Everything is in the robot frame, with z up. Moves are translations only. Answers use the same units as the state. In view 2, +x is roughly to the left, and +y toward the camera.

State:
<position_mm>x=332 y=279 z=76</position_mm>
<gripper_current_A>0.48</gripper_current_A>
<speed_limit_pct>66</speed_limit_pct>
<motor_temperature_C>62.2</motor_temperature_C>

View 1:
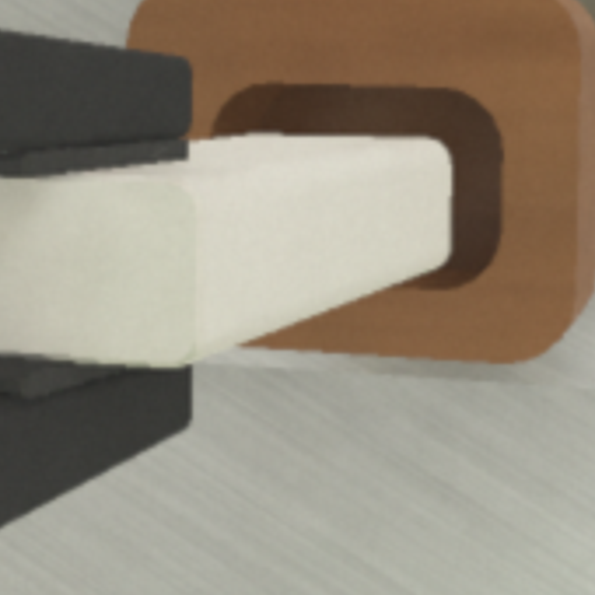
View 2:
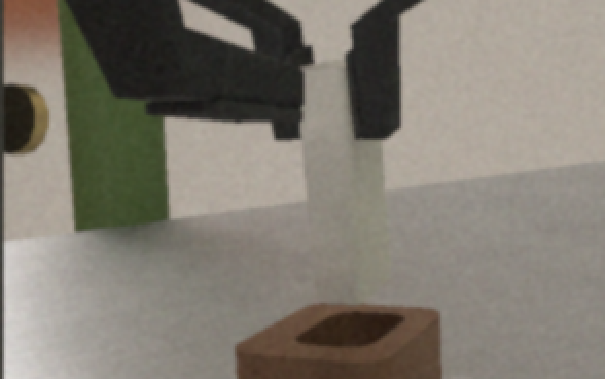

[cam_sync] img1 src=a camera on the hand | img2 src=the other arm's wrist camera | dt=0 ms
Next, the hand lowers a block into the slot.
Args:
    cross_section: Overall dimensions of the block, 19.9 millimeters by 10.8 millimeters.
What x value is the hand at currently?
332 mm
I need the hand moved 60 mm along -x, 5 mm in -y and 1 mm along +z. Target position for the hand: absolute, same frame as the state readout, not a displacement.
x=272 y=274 z=77
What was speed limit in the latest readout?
66%
